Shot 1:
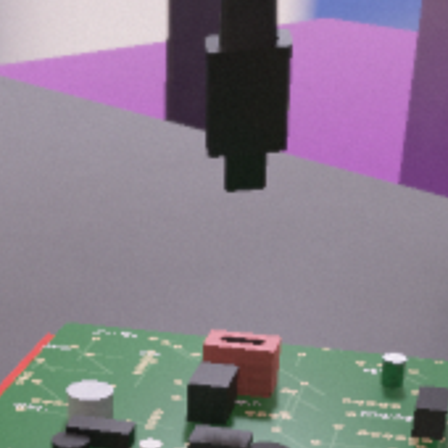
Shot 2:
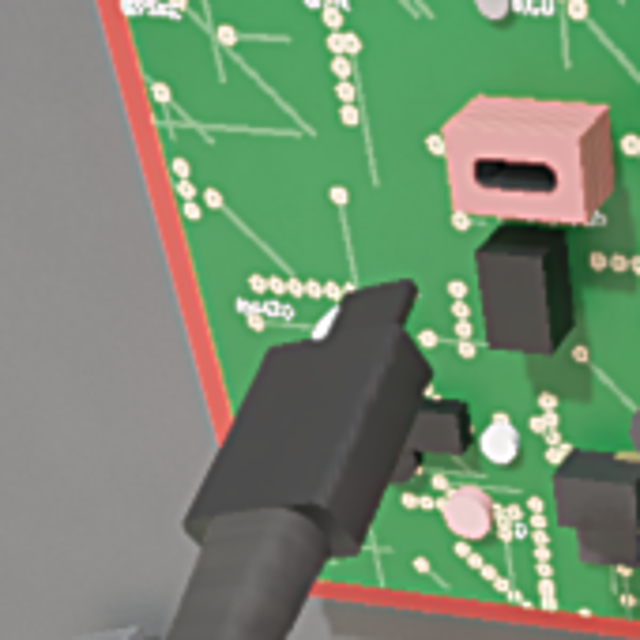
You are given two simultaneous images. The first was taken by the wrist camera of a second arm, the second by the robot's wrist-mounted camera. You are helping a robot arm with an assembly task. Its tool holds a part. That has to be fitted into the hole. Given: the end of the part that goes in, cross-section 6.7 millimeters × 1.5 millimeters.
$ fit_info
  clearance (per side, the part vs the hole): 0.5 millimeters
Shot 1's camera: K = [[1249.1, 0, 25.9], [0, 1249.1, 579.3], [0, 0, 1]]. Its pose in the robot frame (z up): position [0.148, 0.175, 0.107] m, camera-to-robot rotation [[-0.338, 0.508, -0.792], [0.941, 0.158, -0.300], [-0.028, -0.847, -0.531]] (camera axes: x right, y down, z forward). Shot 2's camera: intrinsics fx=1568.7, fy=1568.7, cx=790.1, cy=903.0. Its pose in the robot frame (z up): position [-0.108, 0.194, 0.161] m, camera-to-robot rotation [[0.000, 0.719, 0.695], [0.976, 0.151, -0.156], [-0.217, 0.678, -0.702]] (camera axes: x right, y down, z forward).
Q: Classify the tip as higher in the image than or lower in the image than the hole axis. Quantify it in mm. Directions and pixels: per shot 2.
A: 0 mm

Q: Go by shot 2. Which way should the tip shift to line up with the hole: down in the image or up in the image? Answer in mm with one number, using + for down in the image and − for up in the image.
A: 0

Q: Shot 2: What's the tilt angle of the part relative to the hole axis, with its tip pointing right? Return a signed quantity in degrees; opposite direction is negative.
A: -1.0

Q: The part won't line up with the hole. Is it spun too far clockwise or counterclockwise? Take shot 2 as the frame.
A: It's spun 17.1° too far counterclockwise.

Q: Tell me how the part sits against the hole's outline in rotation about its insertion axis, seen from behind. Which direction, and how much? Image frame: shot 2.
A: Counterclockwise, 17.1 degrees

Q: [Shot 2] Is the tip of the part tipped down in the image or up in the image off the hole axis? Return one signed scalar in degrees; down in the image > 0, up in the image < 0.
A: -17.6

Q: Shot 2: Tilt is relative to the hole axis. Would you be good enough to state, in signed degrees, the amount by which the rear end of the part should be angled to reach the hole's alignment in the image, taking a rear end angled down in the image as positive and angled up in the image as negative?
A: -17.6°
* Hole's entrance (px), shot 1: (242, 340)
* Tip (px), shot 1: (245, 188)
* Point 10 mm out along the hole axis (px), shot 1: (246, 284)
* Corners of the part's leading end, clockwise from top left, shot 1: (224, 187), (265, 184), (266, 189), (224, 192)
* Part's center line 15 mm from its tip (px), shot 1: (247, 102)
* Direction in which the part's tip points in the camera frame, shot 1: [0.11, 0.65, 0.75]
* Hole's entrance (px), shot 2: (514, 176)
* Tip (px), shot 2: (382, 291)
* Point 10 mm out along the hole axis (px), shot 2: (473, 218)
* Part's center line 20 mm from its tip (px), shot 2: (293, 487)
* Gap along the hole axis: 26 mm
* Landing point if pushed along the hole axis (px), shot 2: (500, 172)
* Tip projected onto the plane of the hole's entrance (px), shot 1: (235, 339)
